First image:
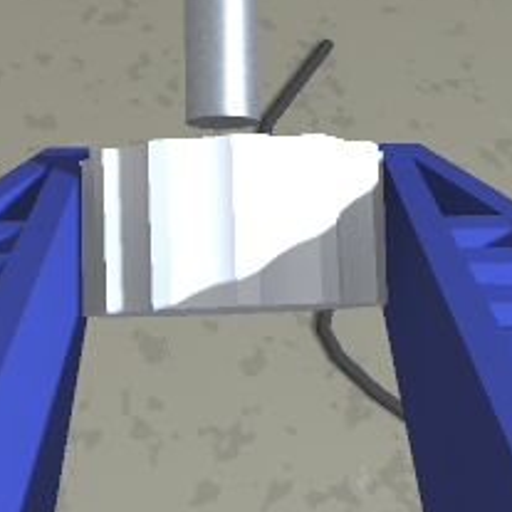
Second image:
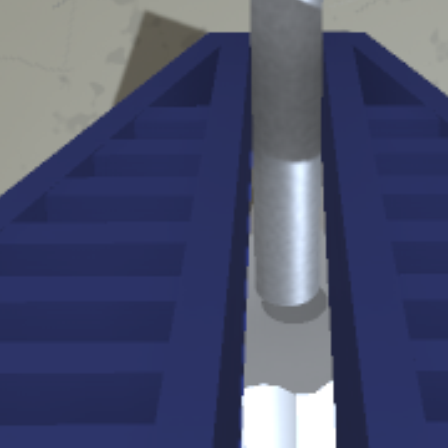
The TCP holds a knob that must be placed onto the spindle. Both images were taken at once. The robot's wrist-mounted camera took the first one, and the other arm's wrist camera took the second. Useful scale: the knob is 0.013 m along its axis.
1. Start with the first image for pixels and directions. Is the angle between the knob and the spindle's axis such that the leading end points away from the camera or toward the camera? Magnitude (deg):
Toward, 1°
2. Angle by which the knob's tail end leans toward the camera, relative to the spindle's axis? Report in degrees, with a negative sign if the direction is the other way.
-1
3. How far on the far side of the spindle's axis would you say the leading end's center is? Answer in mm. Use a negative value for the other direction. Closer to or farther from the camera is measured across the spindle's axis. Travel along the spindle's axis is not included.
1.1
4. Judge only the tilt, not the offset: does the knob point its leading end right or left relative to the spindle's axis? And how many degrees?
Left, 1°
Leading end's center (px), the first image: (231, 158)
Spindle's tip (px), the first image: (222, 122)
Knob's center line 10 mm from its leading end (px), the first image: (236, 273)
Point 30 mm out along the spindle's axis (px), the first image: (226, 476)
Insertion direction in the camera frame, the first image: [-0.01, -0.99, 0.15]
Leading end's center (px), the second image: (294, 301)
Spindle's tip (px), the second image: (287, 285)
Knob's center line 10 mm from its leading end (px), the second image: (297, 374)
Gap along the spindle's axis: 3.0 mm
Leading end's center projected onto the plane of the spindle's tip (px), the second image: (294, 278)
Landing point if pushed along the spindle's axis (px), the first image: (231, 124)
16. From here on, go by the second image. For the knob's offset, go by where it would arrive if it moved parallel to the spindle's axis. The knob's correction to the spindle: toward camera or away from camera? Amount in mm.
Toward camera, 1.1 mm.
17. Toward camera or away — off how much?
1.1 mm away from the camera.
